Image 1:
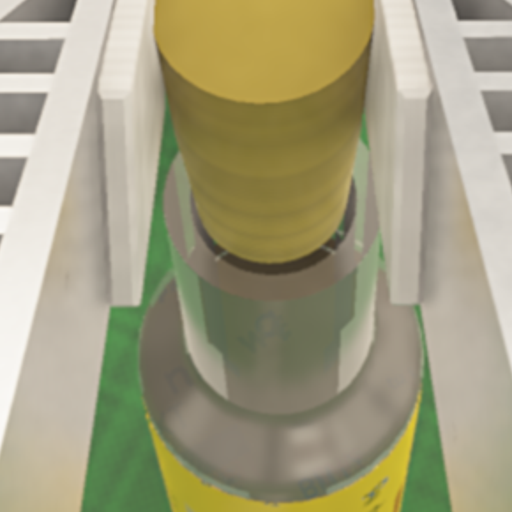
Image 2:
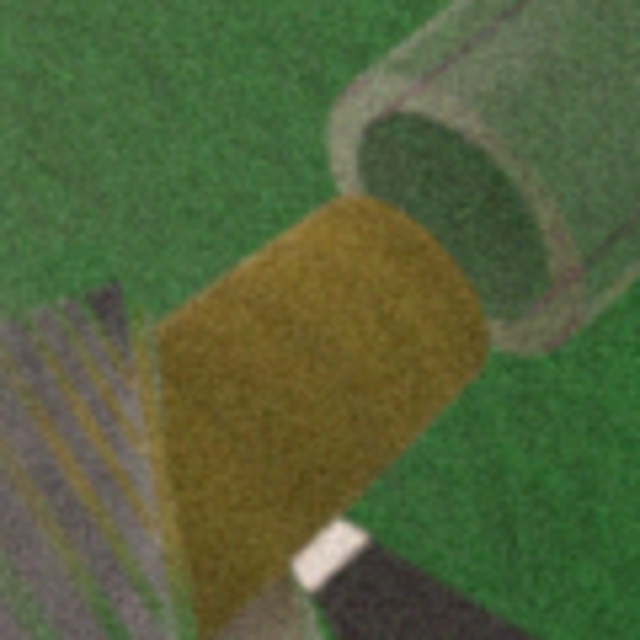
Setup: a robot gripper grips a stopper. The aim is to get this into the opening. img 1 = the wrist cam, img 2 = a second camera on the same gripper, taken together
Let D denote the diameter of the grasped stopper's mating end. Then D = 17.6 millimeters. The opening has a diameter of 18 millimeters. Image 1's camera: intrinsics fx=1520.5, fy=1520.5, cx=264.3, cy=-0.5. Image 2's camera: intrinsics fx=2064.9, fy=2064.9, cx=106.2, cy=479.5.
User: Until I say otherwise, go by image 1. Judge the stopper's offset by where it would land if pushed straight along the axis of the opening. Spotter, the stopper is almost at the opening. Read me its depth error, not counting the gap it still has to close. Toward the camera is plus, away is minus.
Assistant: +3.6 mm
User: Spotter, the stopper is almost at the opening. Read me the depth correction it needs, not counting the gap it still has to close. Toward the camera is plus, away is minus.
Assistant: -3.6 mm
